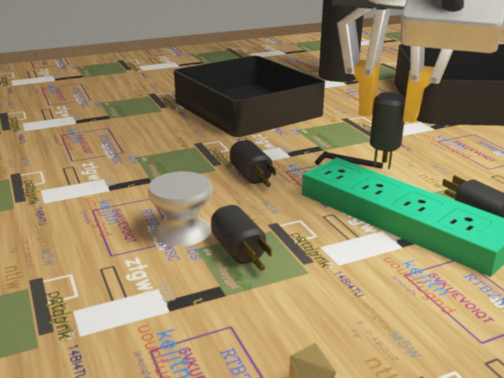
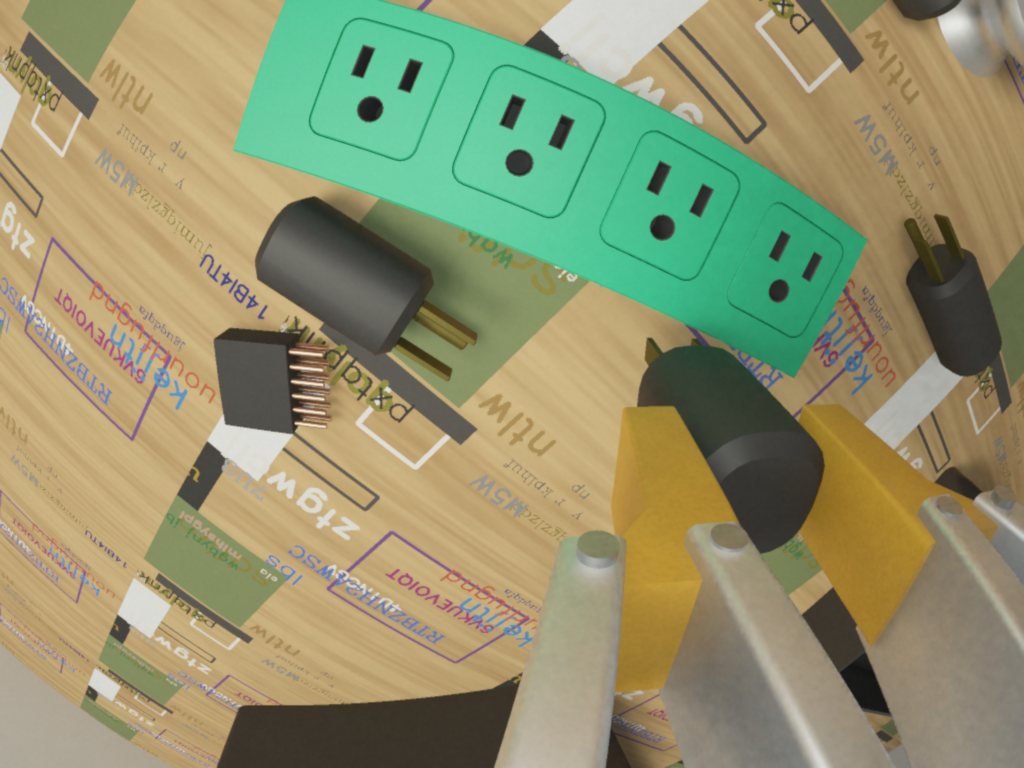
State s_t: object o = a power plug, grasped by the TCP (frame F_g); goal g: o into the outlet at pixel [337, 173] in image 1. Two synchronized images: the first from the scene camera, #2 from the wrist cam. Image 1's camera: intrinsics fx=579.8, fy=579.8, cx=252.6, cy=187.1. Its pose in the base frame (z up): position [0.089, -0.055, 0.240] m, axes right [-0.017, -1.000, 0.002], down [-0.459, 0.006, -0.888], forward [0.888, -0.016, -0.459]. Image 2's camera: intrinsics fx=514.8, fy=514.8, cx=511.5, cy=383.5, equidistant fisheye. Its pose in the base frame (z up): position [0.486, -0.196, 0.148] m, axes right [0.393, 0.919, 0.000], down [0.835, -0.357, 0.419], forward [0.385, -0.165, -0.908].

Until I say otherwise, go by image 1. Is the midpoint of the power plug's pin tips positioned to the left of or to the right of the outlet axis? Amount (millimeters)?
Right, 38 mm
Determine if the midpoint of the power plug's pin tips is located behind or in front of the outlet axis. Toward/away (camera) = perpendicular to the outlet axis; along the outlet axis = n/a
Behind
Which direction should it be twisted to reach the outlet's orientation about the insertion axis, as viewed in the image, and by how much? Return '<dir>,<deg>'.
clockwise,22
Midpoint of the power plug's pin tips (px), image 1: [383, 164]
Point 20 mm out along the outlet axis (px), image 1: [339, 151]
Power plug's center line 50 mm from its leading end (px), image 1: [389, 111]
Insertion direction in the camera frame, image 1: [0.00, 0.89, 0.46]
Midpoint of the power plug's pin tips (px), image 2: [668, 366]
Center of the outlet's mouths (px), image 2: [788, 272]
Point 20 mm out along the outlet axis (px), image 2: [826, 291]
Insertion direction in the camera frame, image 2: [0.00, -0.42, 0.91]
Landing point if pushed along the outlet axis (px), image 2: [666, 363]
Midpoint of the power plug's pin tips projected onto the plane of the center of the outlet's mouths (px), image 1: [382, 166]
